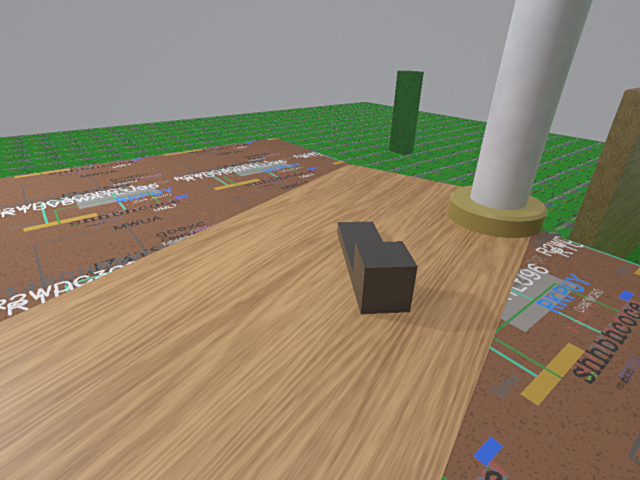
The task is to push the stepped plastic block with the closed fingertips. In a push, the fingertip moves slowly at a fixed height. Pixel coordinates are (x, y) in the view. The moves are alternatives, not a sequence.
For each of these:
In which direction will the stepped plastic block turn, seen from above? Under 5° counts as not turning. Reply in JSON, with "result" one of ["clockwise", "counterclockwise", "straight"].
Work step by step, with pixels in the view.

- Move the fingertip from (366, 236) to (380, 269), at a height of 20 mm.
Center of mass: (373, 263)
The line of the push goes through the center of mass.
That leaves almost no lever to turn it.
Answer: {"result": "straight"}

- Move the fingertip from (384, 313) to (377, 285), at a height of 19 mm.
Center of mass: (373, 263)
Looking along the push, its line passes 3 mm left of the center of mass.
That leaves almost no lever to turn it.
Answer: {"result": "straight"}

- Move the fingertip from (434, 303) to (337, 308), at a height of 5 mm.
Center of mass: (373, 263)
Looking along the push, its line passes 40 mm left of the center of mass.
Pushing on the left turns it clockwise.
Answer: {"result": "clockwise"}
